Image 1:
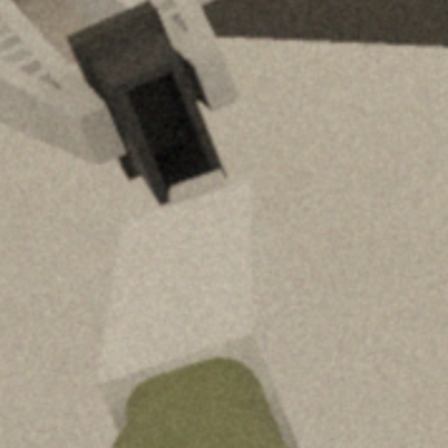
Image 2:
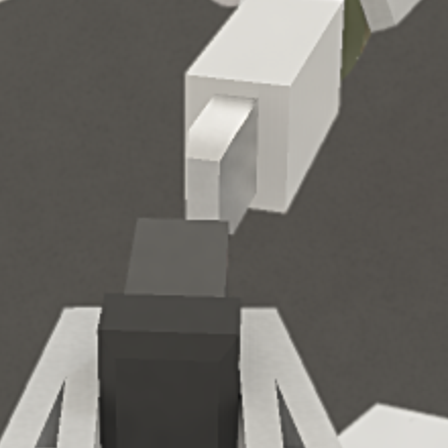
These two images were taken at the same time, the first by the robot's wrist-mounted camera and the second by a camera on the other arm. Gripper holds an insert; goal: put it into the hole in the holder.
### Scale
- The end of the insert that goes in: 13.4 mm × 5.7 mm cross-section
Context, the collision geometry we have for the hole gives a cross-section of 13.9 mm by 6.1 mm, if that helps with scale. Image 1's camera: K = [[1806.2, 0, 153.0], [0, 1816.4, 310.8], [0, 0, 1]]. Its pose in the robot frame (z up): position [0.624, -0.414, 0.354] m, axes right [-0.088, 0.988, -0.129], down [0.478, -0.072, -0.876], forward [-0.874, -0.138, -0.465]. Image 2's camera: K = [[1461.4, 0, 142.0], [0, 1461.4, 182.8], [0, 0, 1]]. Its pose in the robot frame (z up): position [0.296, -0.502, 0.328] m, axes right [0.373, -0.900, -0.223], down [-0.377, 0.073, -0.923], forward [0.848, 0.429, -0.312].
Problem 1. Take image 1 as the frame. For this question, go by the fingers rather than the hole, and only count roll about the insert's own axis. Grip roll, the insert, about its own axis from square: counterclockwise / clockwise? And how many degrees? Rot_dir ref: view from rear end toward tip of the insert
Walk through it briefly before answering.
Across its tip, its midline runs from (200, 226) to (236, 214)
Square in the fingers, that would run from (199, 220) to (237, 220)
So it's rolled about 22° counterclockwise
Answer: 22° counterclockwise
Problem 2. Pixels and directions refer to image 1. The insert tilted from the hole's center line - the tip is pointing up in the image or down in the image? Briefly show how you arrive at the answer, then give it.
Tip at (218, 220)
30 mm back along its center line: (215, 342)
If it were straight, that would be at (288, 317)
The difference has a component of 23.1 px down in the image
At about 10.02 px/mm, that's 23.1 / 10.02 = 2.3 mm
Its rear end leans asin(2.3 / 30) = 4° that way, so its tip points up in the image
Answer: Up
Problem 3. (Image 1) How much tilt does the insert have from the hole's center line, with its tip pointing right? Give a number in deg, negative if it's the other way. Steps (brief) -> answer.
Tip at (218, 220)
30 mm back along its center line: (215, 342)
If it were straight, that would be at (288, 317)
The difference has a component of 70.6 px left
At about 10.43 px/mm, that's 70.6 / 10.43 = 6.8 mm
Its rear end leans asin(6.8 / 30) = 13° that way, so its tip points right
Answer: +13
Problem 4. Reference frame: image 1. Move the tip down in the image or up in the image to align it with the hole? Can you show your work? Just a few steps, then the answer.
Tip at (218, 220), hole at (169, 132)
Gap along the axis ≈ 27.3 mm
Pushed straight in, it lands at (170, 153)
Its miss has a component of 21.0 px down in the image
Scale that way ≈ 7.96 px/mm
Offset = 21.0 / 7.96 = 2.6 mm
Answer: Up
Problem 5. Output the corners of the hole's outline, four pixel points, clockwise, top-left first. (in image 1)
(125, 91), (172, 70), (212, 171), (167, 192)
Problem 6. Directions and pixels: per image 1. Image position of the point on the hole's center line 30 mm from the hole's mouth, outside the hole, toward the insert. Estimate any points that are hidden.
(224, 204)
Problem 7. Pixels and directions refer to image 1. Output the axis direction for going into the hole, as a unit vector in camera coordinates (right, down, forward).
[-0.18, -0.35, 0.92]
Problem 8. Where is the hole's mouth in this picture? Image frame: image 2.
(182, 291)
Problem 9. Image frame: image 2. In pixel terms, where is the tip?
(202, 196)
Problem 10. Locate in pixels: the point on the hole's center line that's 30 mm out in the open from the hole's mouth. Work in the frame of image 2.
(195, 167)
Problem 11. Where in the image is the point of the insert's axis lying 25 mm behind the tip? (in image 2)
(254, 115)
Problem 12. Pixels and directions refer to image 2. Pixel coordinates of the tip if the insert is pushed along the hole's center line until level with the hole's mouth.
(191, 312)
